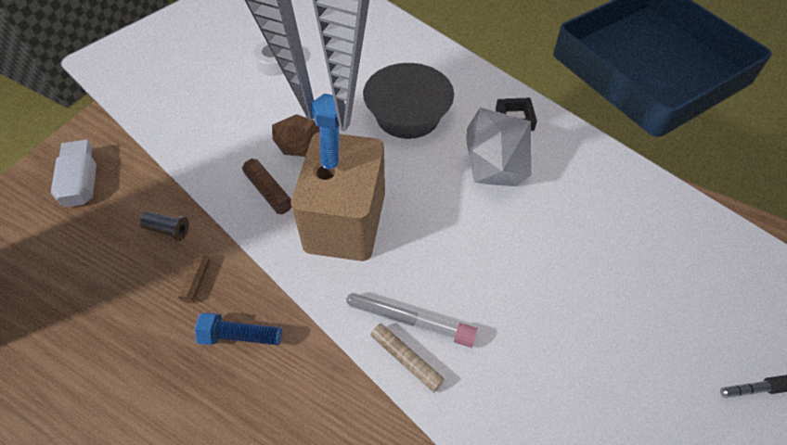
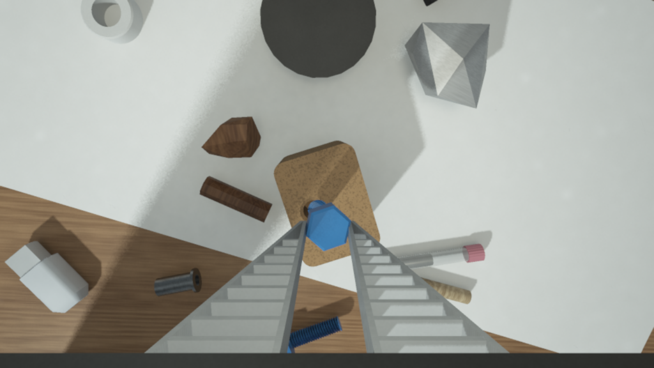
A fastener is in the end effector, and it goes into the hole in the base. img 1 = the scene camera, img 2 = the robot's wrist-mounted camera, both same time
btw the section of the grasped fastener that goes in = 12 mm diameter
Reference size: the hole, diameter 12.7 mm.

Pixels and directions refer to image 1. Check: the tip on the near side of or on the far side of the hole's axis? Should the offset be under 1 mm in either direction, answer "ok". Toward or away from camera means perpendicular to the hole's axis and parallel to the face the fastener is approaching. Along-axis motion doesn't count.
ok
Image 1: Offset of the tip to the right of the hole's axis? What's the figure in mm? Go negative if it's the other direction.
3
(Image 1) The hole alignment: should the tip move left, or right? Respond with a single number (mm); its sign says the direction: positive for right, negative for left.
-3
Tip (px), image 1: [329, 162]
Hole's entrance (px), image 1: [325, 170]
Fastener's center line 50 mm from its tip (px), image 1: [329, 106]
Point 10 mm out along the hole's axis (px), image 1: [324, 160]
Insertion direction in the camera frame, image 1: [0.00, 0.57, 0.83]
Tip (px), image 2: [317, 209]
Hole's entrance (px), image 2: [313, 210]
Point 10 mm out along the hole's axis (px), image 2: [313, 214]
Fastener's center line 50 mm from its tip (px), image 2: [328, 228]
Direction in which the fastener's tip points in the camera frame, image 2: [-0.12, -0.10, 0.99]
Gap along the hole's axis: 7 mm
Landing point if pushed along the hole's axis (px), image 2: [317, 206]
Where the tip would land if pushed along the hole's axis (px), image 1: [330, 169]
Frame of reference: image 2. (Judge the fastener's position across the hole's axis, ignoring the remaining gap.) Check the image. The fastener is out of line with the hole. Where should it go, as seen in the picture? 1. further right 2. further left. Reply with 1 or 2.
2
